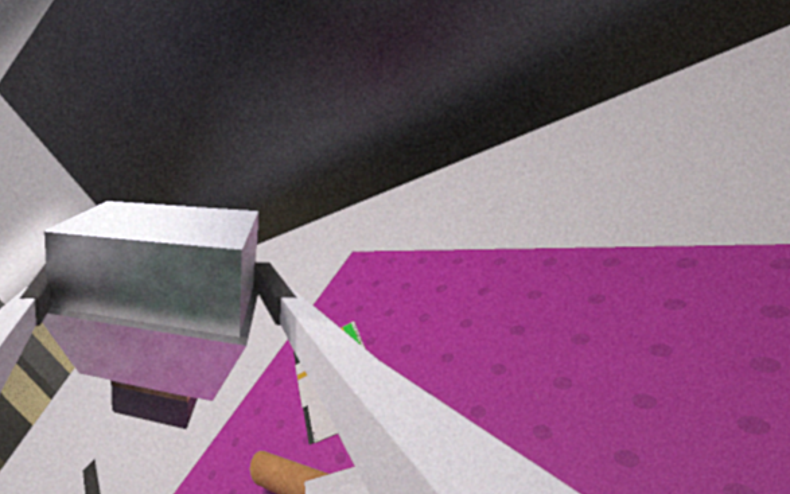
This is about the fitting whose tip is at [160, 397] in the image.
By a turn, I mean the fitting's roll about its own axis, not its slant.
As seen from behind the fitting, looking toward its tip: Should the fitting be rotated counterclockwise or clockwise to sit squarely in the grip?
counterclockwise

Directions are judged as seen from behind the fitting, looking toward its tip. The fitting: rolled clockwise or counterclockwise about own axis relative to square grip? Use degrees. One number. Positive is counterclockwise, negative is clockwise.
-18

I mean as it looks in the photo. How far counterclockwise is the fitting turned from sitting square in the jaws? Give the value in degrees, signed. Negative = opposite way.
-18

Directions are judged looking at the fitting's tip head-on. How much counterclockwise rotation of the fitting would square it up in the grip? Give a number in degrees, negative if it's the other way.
-18

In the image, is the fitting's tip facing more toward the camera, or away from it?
away
